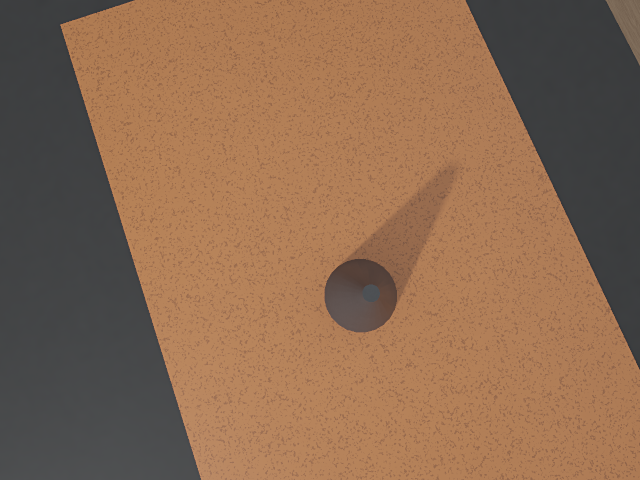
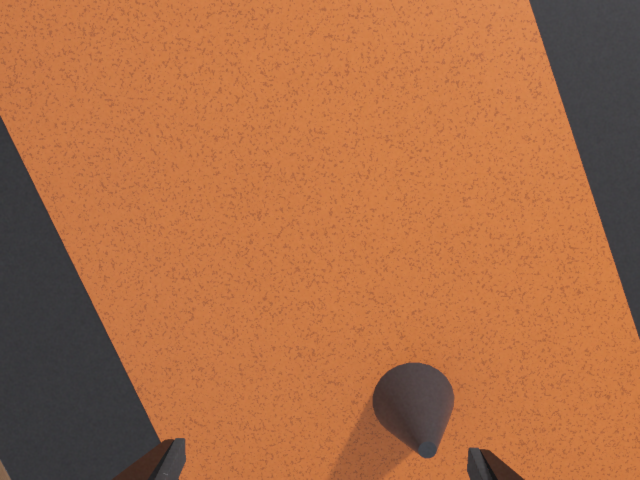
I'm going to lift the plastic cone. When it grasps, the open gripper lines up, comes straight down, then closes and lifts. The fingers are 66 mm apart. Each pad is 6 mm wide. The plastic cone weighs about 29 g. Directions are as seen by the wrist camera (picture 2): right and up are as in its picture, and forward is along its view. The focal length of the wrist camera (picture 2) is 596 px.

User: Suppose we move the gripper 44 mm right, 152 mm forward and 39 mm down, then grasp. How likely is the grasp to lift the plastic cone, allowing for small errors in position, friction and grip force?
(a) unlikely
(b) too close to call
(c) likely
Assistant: b

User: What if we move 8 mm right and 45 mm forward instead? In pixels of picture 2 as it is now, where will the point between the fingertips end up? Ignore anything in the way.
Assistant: [349, 402]

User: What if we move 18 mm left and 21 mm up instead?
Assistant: [249, 363]

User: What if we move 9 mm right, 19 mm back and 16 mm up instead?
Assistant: [373, 406]
